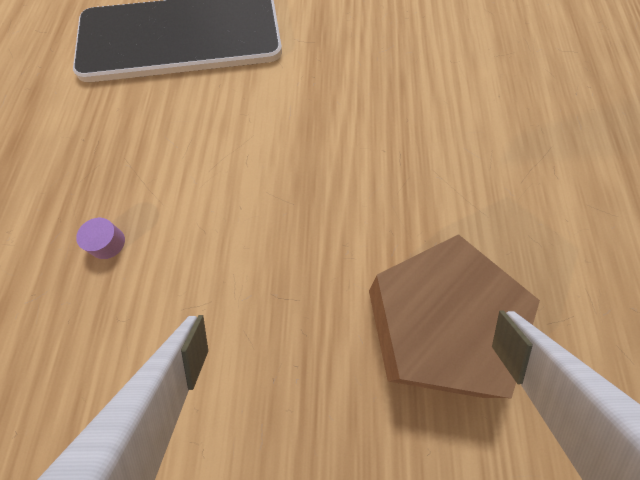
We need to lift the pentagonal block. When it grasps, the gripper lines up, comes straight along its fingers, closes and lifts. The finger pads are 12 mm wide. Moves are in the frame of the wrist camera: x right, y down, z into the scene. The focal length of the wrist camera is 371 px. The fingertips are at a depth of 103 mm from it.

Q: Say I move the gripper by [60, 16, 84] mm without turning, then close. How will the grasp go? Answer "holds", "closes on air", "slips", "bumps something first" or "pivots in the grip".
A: holds

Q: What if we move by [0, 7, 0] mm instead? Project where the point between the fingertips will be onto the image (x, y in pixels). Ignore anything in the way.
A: [351, 357]

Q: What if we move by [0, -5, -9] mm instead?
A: [354, 317]

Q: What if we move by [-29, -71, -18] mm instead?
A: [232, 40]

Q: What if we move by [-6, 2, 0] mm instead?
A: [329, 336]
